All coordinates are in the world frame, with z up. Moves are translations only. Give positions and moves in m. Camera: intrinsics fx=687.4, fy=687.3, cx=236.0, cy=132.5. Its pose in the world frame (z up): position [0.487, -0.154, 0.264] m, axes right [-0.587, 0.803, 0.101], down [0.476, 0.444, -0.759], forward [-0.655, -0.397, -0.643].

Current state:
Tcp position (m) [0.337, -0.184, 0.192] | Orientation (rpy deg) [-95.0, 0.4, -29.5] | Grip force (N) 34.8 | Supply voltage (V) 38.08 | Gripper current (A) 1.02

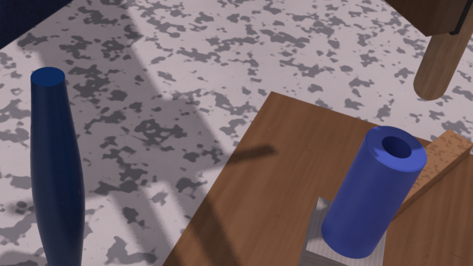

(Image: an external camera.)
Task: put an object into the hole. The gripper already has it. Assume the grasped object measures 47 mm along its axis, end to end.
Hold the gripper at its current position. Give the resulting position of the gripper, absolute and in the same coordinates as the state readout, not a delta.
[0.337, -0.184, 0.192]
